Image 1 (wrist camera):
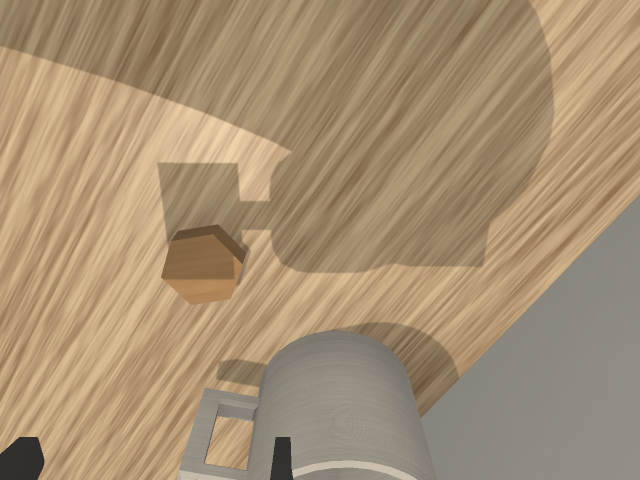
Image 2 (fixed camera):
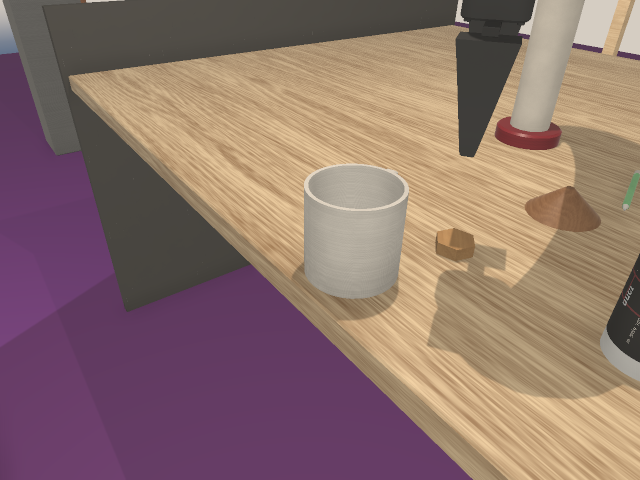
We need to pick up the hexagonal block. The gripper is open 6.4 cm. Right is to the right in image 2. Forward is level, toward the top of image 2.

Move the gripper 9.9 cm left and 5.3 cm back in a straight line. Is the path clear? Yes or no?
Yes
